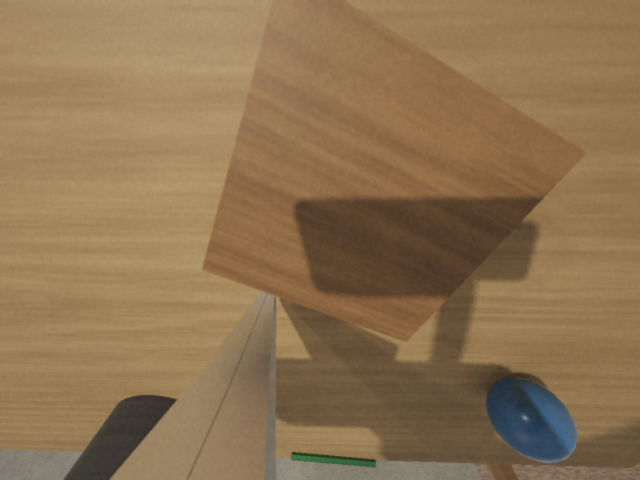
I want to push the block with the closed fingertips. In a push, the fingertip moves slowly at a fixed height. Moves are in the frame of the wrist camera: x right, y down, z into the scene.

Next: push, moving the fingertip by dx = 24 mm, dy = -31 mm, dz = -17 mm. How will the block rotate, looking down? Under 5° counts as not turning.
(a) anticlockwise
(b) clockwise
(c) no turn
c

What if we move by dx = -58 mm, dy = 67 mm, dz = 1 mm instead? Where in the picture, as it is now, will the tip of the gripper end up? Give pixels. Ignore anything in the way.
[140, 446]

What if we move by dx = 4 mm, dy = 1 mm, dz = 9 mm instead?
[282, 292]

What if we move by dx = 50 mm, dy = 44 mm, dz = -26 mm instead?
[406, 448]

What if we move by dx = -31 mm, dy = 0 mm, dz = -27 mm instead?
[155, 315]
